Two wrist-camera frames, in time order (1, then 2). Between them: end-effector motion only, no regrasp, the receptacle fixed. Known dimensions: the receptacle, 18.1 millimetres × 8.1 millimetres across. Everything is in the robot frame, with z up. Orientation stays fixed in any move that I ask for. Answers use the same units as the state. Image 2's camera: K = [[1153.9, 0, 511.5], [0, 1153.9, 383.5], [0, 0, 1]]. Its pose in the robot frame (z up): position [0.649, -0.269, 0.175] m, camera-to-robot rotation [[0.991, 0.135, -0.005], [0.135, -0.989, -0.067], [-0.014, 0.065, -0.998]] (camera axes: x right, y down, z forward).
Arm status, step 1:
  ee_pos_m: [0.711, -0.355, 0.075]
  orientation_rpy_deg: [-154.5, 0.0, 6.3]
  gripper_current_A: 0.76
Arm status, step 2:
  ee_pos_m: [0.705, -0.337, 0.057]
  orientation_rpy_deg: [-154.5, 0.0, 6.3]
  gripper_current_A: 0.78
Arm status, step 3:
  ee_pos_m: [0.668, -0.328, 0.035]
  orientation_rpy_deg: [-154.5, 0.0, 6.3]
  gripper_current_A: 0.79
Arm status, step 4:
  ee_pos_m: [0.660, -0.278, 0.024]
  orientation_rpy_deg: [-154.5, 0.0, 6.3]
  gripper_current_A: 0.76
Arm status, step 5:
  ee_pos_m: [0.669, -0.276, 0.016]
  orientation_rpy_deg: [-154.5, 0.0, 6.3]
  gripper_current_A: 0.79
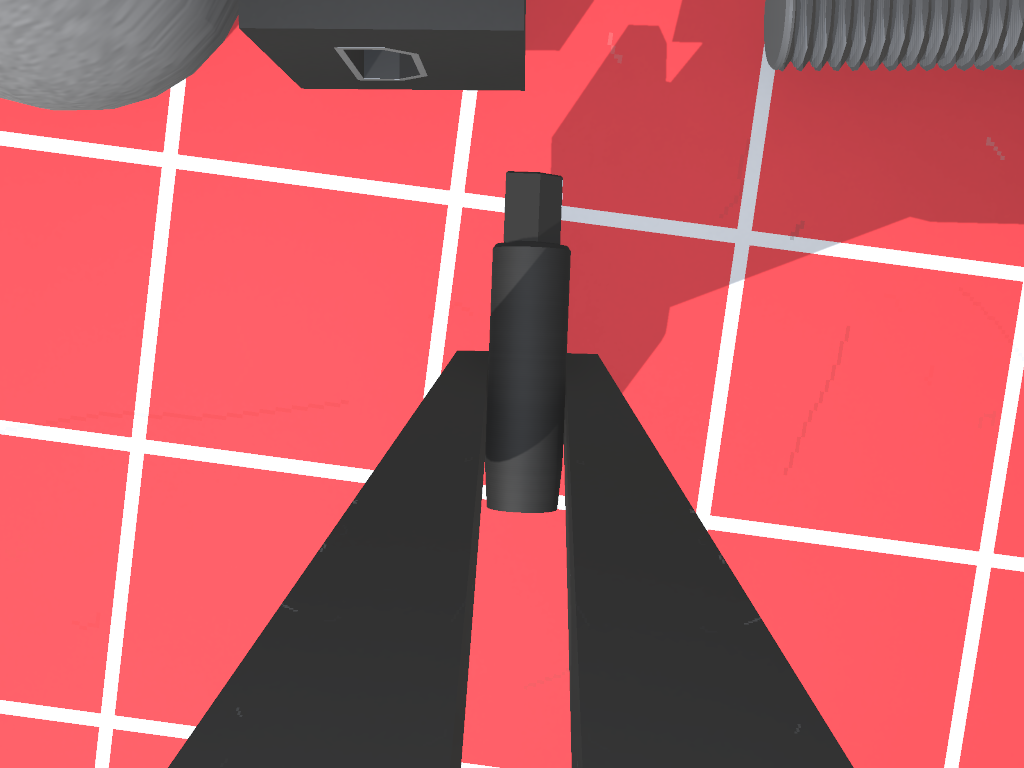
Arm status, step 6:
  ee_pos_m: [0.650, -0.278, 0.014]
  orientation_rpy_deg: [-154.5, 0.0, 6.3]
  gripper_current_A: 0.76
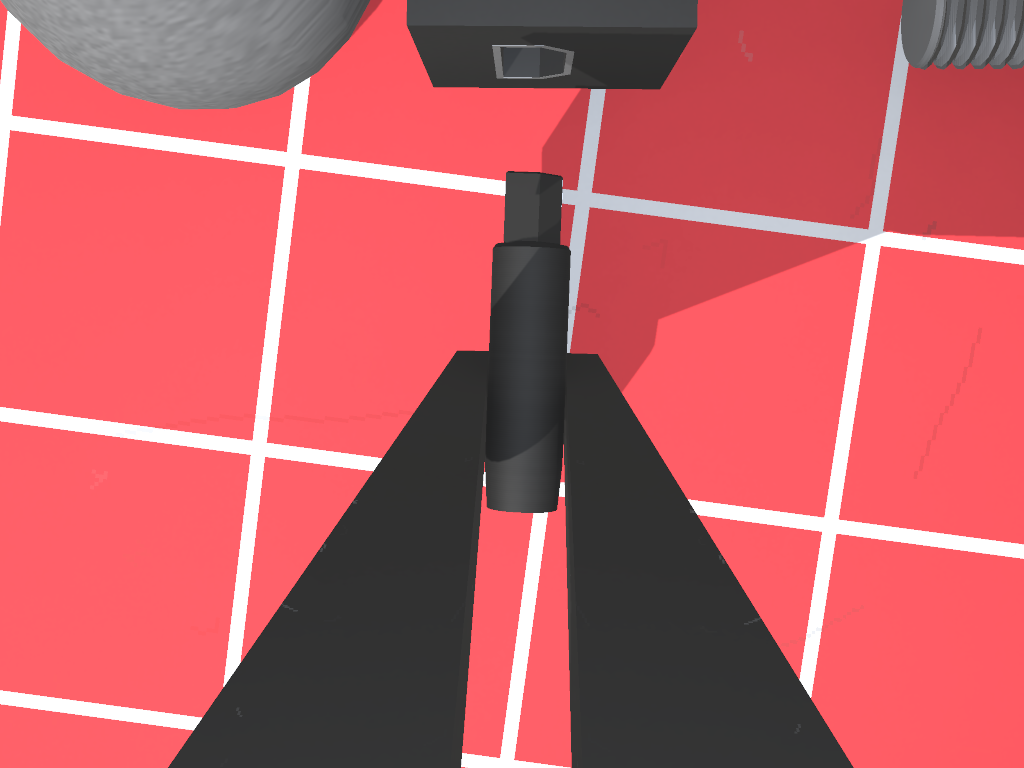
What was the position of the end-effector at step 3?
[0.668, -0.328, 0.035]
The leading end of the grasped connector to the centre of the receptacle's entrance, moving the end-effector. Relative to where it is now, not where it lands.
[-0.002, 0.014, 0.008]
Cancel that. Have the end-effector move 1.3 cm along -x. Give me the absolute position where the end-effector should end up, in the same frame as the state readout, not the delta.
[0.637, -0.278, 0.014]
